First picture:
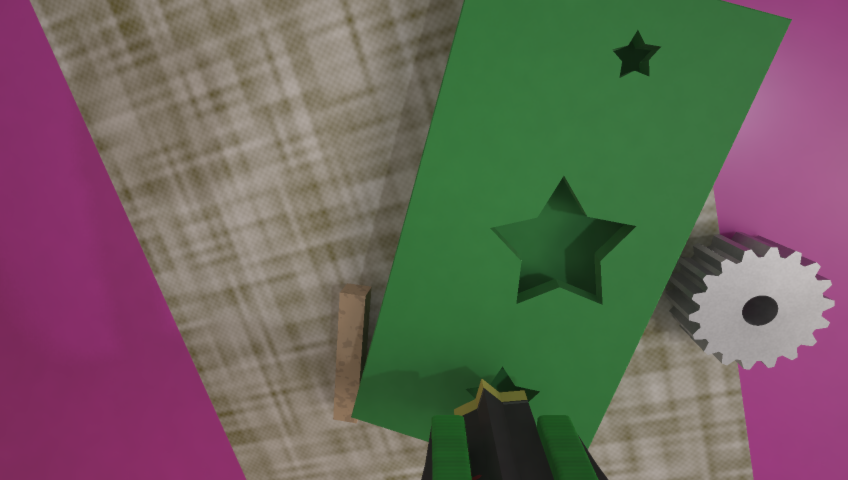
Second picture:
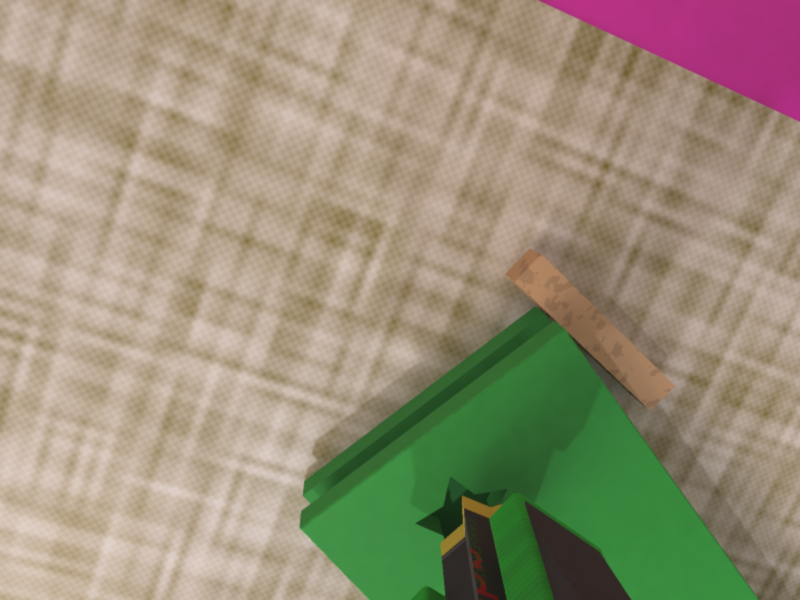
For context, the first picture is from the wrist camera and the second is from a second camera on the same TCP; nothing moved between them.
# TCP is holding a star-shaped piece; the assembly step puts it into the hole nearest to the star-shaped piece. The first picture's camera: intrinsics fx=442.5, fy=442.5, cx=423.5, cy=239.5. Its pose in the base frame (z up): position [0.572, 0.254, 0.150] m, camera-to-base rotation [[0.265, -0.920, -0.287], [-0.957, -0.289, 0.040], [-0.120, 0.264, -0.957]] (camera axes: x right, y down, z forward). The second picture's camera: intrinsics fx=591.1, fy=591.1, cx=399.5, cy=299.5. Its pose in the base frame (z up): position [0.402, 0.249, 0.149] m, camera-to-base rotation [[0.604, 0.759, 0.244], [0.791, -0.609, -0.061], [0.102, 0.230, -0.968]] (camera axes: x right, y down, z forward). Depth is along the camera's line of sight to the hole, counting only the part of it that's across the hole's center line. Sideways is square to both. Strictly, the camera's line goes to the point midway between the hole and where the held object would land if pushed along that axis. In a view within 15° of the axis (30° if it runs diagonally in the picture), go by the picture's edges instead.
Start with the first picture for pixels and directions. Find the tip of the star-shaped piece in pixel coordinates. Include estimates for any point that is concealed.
(491, 406)
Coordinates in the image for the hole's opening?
(502, 400)
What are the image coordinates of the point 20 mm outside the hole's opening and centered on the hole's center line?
(505, 443)
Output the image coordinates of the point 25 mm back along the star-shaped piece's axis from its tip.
(505, 470)
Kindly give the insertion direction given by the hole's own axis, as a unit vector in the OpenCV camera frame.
[0.12, -0.26, 0.96]
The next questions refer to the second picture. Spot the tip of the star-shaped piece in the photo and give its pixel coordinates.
(488, 527)
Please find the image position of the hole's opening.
(466, 519)
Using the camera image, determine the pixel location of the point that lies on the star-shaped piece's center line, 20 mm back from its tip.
(502, 593)
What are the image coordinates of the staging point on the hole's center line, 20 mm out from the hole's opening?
(485, 574)
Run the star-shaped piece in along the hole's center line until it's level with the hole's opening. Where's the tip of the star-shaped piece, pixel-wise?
(481, 511)
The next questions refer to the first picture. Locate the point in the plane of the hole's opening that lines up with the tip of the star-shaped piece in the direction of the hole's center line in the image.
(490, 394)
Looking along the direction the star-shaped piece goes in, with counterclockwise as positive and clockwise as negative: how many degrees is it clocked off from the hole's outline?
15.4°
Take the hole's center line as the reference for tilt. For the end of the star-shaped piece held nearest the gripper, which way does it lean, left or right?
right
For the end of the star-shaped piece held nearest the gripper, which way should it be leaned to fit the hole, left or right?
left
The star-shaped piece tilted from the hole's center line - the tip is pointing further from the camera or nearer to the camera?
Nearer
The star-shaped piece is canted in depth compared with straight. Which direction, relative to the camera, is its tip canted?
Toward the camera
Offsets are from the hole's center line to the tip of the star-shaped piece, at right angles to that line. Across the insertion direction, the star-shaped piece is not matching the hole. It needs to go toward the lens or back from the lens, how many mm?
Back from the lens, 2.4 mm.
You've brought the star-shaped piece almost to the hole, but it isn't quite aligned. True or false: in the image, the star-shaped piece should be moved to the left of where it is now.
False
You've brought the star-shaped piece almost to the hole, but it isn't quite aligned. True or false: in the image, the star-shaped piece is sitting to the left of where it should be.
True
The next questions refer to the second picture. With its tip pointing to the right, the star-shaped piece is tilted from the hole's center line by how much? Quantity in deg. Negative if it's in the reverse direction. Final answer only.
+6.9
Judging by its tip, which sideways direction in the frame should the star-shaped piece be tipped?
Left
